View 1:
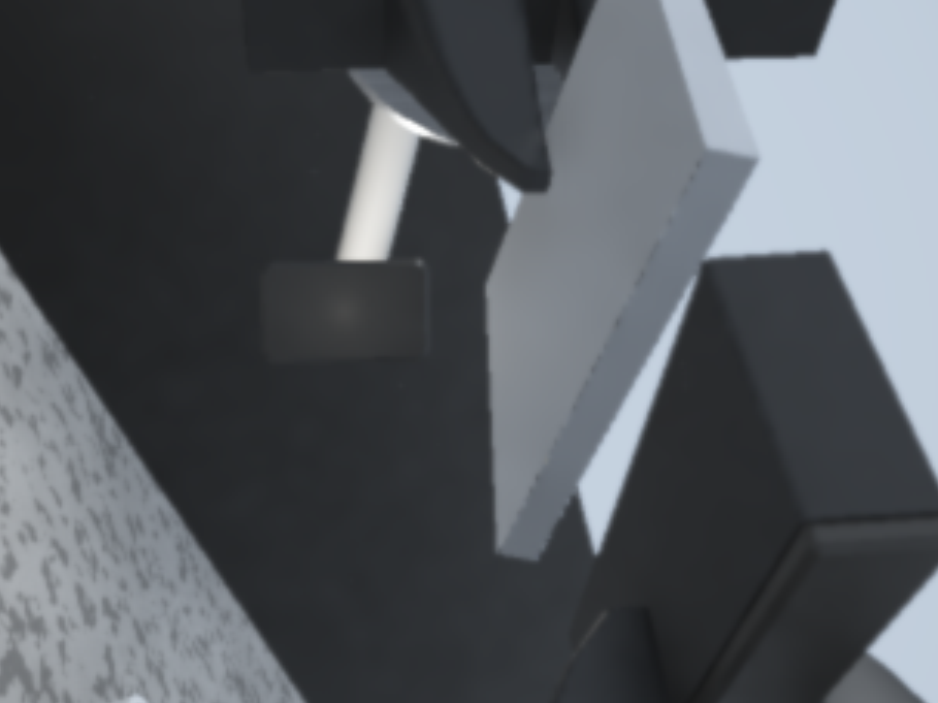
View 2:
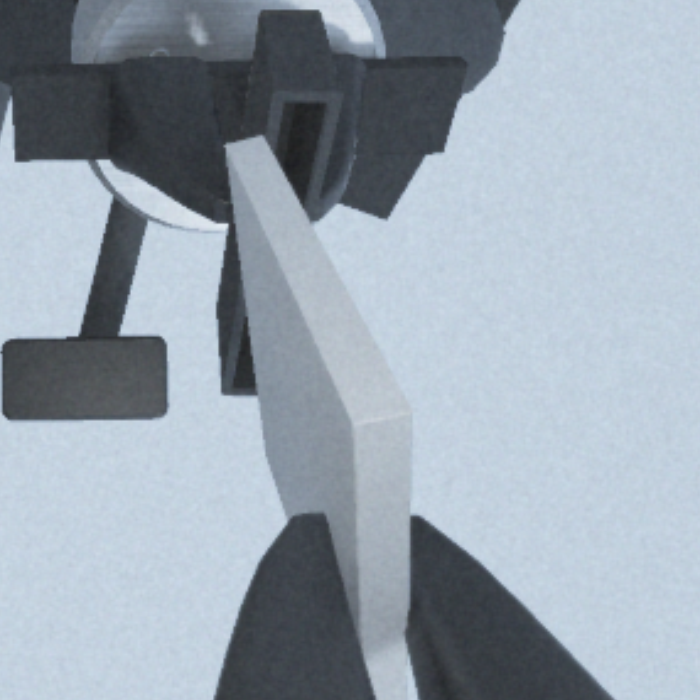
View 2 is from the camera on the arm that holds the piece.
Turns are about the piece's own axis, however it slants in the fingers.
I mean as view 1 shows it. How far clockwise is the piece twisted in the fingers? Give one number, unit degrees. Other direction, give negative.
12
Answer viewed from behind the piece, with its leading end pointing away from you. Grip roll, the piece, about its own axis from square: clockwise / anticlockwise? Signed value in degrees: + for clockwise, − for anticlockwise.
-12
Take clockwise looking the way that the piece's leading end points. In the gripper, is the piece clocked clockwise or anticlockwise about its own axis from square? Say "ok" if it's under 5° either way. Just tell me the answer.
Anticlockwise
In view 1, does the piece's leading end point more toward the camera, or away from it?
Toward
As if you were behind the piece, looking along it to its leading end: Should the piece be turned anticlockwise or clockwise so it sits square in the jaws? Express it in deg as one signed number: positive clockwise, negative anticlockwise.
12
